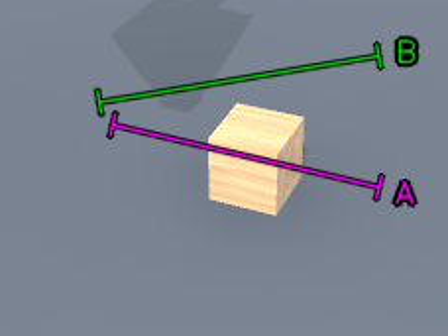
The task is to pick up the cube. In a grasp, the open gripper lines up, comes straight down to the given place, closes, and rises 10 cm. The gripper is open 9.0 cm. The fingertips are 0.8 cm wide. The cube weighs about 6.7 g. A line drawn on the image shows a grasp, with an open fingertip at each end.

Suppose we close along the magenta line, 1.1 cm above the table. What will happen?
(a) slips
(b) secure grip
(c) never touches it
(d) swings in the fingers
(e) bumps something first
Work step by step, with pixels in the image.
Open fingertips: (112, 124) and (379, 187)
Way in: clear.
The fingers overlap it by 1.1 cm from their tips.
Width at the pads: 2.2 cm
Once gripped, the pads press on it head-on.
Weight: about 6.7 g
Center of mass: (256, 158), 0.0 cm horizontally from the middle of where it's gripped
The pads can hold that.
Answer: b
